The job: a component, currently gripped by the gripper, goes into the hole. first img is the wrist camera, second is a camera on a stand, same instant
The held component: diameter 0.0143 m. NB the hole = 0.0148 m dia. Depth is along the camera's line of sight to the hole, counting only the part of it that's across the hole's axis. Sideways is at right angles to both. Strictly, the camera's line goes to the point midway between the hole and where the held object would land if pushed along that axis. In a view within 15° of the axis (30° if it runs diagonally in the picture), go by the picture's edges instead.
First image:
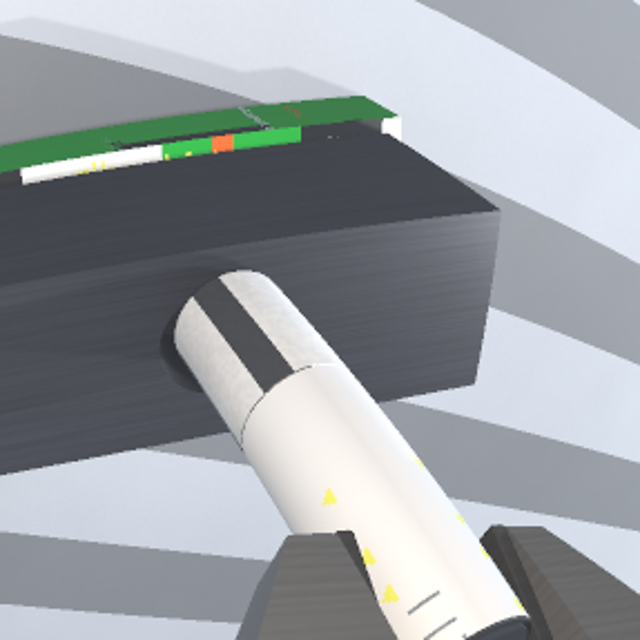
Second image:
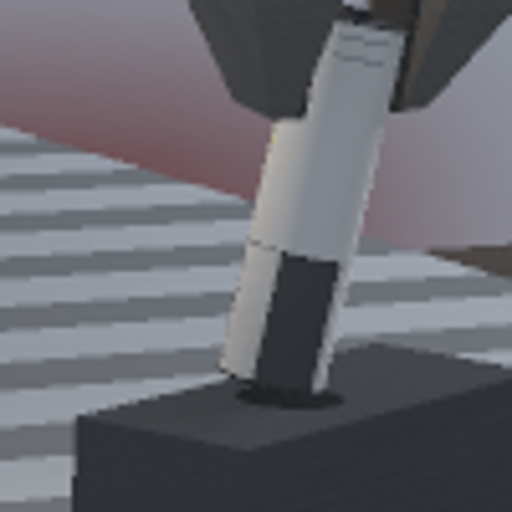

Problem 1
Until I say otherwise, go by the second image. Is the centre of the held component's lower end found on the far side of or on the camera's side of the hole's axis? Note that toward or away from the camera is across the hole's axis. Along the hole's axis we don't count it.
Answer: Far side
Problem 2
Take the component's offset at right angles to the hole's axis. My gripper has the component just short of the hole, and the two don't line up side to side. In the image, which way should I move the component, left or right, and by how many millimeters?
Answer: Right, 2.8 mm
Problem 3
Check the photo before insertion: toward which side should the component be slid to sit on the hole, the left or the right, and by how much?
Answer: The right, 2.8 mm
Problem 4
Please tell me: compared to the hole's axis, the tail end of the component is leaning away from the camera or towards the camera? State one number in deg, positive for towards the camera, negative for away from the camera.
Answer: -3
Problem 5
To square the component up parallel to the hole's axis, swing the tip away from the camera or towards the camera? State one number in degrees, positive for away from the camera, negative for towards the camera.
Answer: 3
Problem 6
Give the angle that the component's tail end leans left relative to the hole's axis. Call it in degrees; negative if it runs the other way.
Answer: -10
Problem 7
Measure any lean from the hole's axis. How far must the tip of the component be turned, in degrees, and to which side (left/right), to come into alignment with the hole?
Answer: 10 degrees, right
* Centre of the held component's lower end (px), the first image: (226,319)
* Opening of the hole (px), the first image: (217,342)
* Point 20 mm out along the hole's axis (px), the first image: (274,442)
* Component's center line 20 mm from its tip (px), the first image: (310,430)
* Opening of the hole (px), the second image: (290,397)
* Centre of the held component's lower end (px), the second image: (269,382)
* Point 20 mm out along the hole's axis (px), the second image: (297,248)
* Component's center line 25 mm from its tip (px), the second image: (311,200)
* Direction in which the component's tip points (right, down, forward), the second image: [-0.23, 0.97, 0.06]
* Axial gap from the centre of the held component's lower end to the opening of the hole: 1.3 mm
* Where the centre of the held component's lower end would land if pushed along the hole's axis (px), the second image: (269,391)
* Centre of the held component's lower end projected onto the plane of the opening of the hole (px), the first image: (223,313)
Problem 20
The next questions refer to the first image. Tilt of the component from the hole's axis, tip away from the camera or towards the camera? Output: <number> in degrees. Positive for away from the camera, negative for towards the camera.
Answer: -10
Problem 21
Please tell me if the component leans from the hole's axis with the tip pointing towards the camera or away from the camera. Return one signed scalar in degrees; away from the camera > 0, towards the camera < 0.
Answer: -10
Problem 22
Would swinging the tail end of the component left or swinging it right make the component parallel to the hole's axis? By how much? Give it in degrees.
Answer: 4 degrees left
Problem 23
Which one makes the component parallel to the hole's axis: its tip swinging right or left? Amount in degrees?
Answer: 4 degrees right
